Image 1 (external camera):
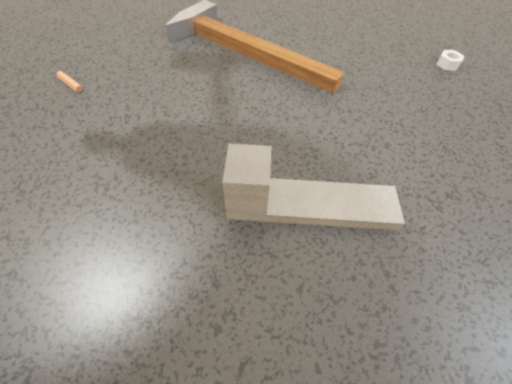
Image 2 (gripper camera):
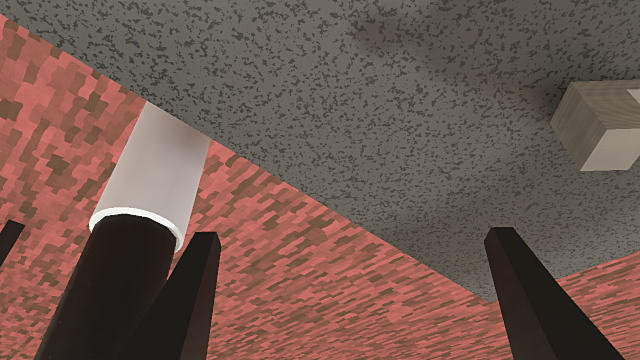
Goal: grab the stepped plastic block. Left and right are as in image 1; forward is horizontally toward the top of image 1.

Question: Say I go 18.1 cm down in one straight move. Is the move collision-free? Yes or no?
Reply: No
